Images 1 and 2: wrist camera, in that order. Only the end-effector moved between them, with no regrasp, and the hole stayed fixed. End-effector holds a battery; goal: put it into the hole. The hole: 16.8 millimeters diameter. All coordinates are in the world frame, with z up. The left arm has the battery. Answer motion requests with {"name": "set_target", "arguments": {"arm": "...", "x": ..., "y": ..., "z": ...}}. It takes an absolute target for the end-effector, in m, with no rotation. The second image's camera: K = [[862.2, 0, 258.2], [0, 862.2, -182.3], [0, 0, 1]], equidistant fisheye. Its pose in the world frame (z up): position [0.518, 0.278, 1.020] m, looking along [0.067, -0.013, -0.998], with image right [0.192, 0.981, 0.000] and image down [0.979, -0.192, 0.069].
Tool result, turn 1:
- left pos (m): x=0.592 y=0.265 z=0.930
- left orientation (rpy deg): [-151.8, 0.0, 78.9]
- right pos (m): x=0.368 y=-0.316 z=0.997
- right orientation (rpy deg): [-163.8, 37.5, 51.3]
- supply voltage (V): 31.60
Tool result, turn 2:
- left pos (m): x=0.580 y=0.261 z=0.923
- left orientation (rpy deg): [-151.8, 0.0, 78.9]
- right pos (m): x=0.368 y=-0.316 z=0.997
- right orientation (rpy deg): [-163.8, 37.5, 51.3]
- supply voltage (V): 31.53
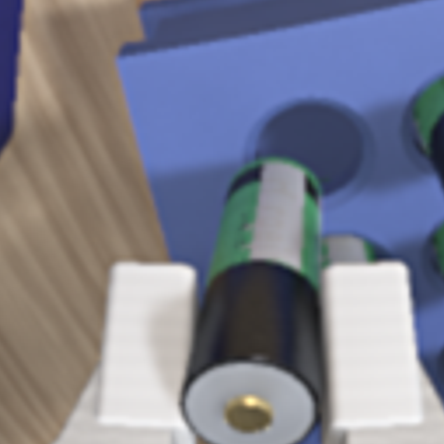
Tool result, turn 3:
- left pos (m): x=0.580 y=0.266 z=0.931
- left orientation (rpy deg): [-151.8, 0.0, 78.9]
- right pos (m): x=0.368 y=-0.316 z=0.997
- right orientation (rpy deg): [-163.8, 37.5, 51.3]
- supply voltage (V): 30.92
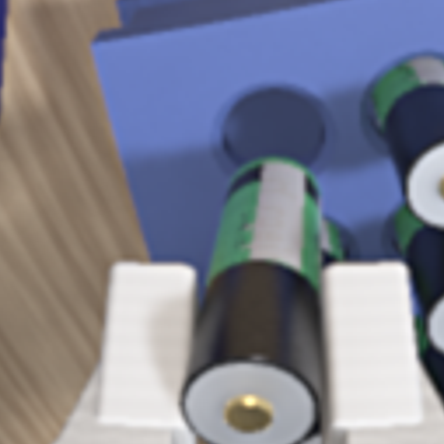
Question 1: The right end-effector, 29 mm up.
{"name": "set_target", "arguments": {"arm": "right", "x": 0.368, "y": -0.316, "z": 1.026}}
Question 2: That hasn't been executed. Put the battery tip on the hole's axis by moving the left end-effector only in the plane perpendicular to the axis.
{"name": "set_target", "arguments": {"arm": "left", "x": 0.574, "y": 0.267, "z": 0.931}}
